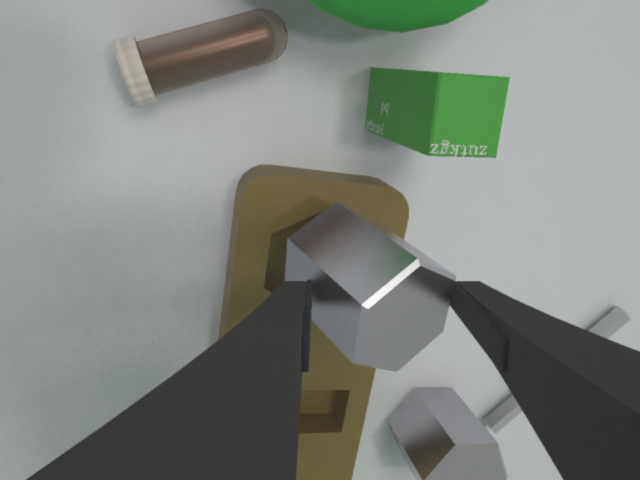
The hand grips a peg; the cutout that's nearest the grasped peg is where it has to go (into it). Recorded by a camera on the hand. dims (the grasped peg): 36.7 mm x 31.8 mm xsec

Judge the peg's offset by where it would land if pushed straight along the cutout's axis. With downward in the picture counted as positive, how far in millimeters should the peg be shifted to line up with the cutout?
+8.5 mm
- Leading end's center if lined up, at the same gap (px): (324, 278)
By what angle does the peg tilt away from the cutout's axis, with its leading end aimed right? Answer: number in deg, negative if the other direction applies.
-18
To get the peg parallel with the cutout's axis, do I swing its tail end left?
Yes
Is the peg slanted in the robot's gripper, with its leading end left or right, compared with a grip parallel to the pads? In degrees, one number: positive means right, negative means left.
-32
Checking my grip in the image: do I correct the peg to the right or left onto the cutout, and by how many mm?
Left, 1.2 mm
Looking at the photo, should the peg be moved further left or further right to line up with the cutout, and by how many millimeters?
Further left, 1.2 mm
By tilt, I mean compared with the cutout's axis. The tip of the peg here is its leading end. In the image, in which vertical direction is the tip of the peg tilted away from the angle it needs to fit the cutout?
Up
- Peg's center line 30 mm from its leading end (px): (387, 303)
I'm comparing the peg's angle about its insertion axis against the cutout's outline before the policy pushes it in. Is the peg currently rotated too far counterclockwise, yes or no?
Yes.
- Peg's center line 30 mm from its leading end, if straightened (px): (358, 292)
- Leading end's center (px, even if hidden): (328, 253)
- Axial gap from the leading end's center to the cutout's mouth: 12.1 mm
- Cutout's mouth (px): (315, 264)
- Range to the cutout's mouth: 18.1 cm
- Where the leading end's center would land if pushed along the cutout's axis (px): (318, 240)
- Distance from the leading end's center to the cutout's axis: 8.6 mm
